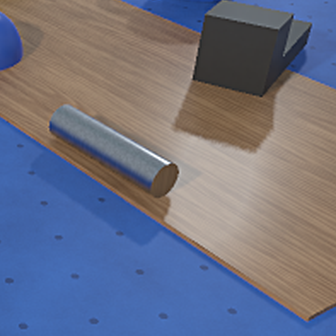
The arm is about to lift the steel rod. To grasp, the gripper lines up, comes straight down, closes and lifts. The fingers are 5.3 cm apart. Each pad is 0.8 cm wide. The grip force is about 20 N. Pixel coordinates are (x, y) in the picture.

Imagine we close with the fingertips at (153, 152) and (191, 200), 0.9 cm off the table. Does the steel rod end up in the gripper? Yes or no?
No
